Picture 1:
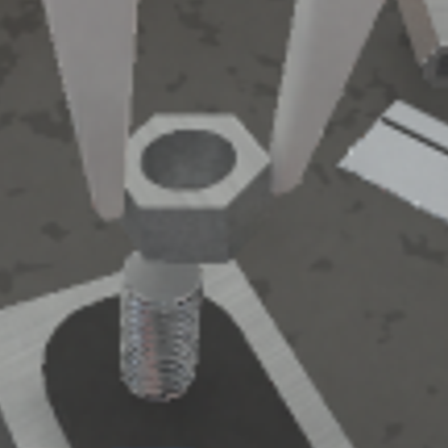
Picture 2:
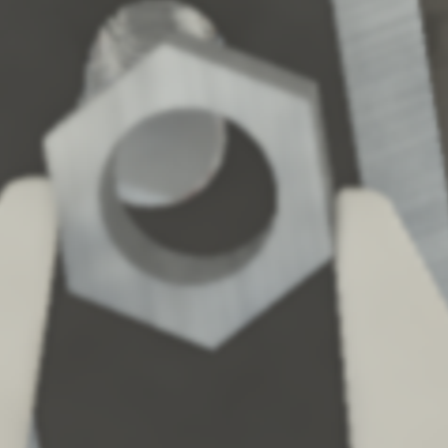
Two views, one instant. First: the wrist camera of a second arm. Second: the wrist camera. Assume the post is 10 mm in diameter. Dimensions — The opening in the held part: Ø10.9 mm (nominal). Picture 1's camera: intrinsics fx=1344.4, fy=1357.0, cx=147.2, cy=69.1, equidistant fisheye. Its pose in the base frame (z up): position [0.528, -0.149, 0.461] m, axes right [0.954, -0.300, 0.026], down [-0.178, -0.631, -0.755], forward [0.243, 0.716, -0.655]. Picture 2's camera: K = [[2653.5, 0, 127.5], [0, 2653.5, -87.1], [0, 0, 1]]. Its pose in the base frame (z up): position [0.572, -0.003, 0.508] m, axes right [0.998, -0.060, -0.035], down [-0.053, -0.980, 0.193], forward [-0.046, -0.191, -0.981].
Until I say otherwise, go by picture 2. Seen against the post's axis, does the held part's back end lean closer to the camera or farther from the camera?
Closer

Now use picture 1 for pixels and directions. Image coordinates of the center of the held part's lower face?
(193, 216)

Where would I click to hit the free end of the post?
(162, 271)

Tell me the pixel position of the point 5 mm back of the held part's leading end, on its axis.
(190, 183)

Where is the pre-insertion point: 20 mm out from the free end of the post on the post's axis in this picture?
(168, 151)

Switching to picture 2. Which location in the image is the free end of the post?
(150, 137)

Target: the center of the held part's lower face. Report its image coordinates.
(200, 172)

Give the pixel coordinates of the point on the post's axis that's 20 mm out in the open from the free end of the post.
(141, 232)

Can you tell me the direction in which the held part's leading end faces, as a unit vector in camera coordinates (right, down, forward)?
[0.12, -0.07, 0.99]

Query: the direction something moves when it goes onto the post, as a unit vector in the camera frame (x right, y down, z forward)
[0.03, -0.19, 0.98]

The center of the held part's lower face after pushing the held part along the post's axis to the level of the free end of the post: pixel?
(201, 134)

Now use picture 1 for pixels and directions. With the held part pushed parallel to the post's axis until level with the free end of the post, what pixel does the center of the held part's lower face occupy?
(189, 265)

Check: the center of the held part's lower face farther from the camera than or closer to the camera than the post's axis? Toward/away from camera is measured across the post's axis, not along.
Farther

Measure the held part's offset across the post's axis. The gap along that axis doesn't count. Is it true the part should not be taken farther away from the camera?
Yes
